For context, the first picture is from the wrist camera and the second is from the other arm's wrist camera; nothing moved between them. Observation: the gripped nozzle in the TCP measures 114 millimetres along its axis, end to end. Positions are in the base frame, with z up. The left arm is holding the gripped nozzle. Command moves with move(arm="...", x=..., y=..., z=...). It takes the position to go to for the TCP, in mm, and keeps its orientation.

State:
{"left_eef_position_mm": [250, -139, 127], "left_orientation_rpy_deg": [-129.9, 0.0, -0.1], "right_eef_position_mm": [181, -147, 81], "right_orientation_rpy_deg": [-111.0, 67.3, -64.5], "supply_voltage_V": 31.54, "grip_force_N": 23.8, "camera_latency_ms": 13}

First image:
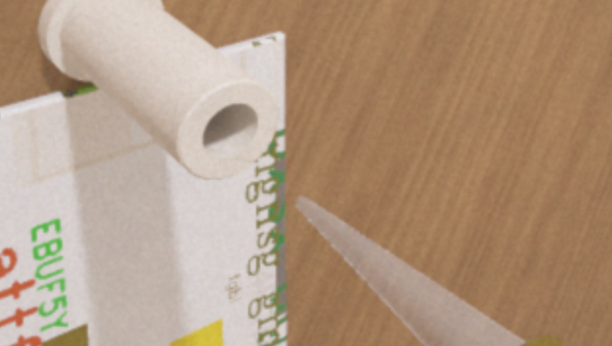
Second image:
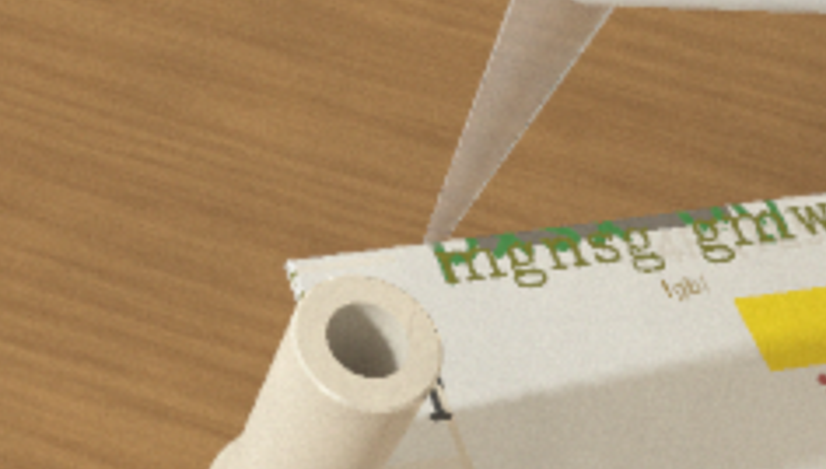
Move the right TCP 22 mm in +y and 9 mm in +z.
move(arm="right", x=181, y=-125, z=90)
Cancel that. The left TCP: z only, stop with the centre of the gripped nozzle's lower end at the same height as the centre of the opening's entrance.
move(arm="left", x=250, y=-139, z=106)
